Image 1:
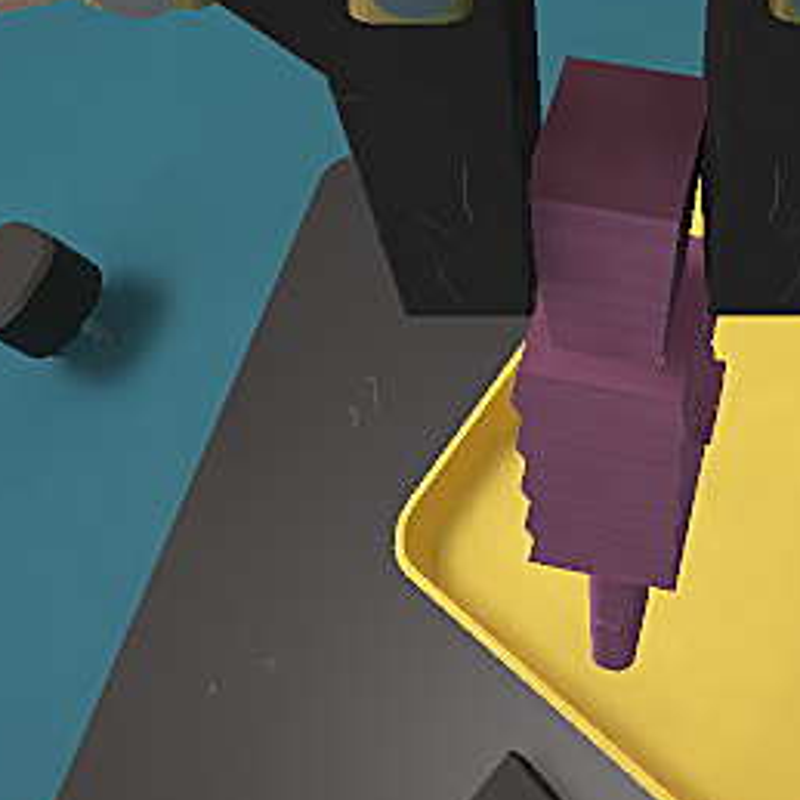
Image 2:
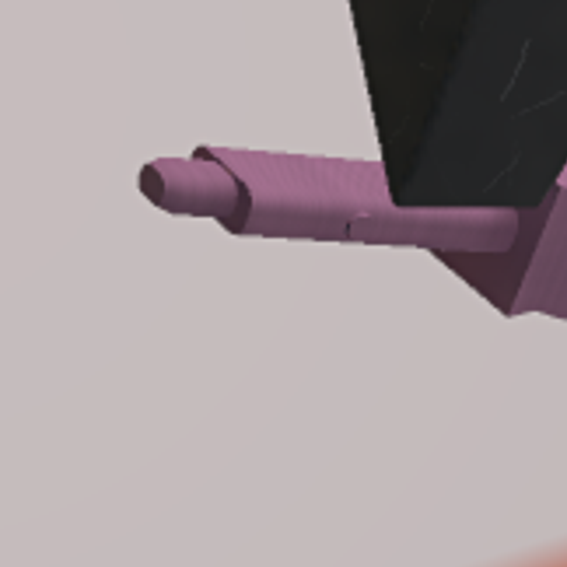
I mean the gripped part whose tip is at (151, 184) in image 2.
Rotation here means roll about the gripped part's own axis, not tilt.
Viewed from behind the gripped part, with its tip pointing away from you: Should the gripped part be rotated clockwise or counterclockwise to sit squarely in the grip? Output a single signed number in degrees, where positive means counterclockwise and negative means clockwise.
12
